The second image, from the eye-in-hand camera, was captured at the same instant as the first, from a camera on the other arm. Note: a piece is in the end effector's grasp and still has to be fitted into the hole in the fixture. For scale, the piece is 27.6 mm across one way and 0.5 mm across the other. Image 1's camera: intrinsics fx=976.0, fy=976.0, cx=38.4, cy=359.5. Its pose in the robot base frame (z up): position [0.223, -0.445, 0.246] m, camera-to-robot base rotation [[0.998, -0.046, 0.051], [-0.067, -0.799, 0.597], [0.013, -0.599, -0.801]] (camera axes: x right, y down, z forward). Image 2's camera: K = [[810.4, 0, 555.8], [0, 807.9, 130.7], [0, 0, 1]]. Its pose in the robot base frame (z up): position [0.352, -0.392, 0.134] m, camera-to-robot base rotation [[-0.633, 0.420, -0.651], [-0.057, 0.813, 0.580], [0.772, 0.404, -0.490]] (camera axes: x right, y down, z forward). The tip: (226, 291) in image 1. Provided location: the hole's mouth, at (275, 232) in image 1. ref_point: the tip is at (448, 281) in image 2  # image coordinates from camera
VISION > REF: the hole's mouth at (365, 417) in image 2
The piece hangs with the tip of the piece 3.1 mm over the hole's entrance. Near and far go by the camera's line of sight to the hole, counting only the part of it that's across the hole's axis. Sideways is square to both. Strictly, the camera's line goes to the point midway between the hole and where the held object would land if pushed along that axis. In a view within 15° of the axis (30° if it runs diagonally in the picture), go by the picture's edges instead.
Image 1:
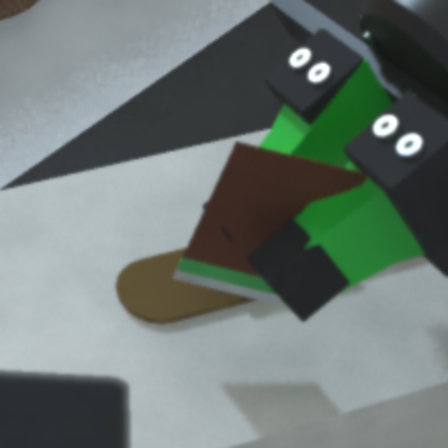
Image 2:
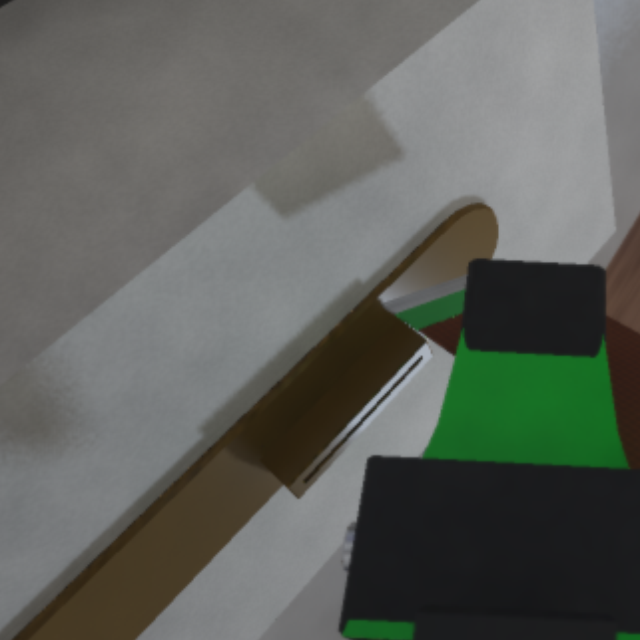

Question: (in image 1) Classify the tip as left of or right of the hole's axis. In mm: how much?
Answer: Left, 8.1 mm
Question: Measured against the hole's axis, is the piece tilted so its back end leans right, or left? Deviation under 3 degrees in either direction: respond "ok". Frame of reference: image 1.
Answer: Right
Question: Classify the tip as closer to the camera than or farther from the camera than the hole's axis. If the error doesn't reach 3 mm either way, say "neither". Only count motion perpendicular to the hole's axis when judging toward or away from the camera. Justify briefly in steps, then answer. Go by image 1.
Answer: Image 1: tip at (226, 291), hole at (275, 232)
Image 2: tip at (448, 281), hole at (365, 417)
Let g be the gap along the axis, d the offset away from image 1's camera, and s the offset to the right in image 1
s ≈ -8.1 mm
In image 1 it looks -17.1 mm out along the axis: 0.72 g + 0.69 d + 0.01 s = -17.1
In image 2 it looks -25.2 mm across the axis (down is positive): 0.7 d + 0.72 s = -25.2
Solving: g = 2.9 mm, d = -27.7 mm
So: Closer
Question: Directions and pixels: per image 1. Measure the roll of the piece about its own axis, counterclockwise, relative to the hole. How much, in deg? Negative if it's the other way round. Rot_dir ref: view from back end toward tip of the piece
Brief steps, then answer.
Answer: Across its tip, its midline runs from (175, 278) to (276, 303)
Matched to the hole, that would run from (178, 302) to (272, 279)
So it's rolled about 31° clockwise
So: -31
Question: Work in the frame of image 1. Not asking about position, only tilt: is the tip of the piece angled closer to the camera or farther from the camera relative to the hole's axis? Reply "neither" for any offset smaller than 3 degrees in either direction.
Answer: Farther
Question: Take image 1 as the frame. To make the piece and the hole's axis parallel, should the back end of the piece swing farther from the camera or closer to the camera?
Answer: Farther
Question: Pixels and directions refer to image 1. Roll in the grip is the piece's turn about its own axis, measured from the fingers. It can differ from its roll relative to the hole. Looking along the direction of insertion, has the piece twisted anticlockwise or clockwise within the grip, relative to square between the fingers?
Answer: clockwise
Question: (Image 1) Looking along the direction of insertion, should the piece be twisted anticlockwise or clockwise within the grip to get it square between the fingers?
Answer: anticlockwise
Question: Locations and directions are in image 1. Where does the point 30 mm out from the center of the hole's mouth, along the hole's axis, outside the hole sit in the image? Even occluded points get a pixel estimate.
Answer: (300, 145)
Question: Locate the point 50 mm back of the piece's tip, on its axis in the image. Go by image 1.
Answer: (294, 171)
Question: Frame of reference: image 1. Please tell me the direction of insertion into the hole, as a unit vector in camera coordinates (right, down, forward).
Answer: [-0.01, 0.60, 0.80]
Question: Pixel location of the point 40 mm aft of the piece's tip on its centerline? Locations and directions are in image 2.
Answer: (624, 389)
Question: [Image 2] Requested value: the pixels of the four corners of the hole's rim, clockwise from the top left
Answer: (419, 358), (420, 360), (307, 481), (305, 479)
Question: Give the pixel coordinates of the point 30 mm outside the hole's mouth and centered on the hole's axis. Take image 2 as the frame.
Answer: (489, 525)
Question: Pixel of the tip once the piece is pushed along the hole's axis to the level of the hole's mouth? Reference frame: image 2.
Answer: (436, 273)
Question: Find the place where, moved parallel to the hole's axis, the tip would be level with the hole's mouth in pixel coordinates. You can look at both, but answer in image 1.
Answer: (223, 299)
